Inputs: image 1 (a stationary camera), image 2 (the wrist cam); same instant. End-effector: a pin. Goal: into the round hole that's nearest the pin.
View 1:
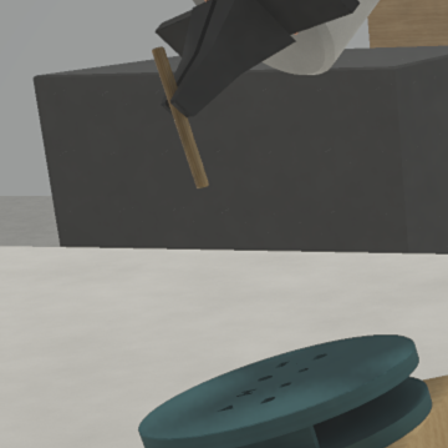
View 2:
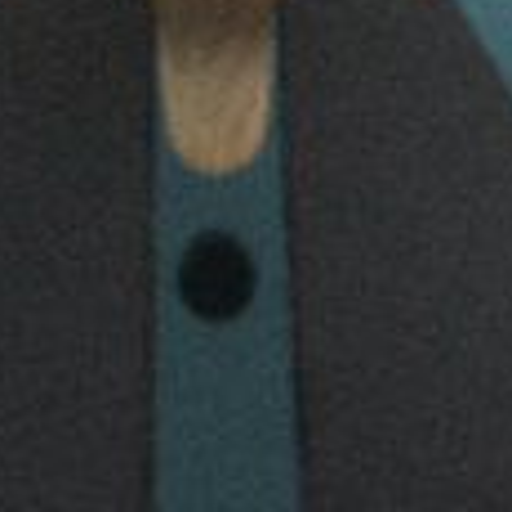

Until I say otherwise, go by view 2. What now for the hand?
Shift the pin 1 mm toward the top of the picture. Then slide it straight in.
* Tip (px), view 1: [203, 187]
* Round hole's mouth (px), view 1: [265, 378]
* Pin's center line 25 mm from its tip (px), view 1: [182, 123]
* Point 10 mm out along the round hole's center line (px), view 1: [257, 354]
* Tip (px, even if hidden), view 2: [216, 119]
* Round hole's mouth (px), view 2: [216, 276]
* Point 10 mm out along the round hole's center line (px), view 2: [216, 261]
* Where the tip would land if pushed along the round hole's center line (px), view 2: [217, 286]
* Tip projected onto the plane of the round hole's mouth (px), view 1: [266, 377]
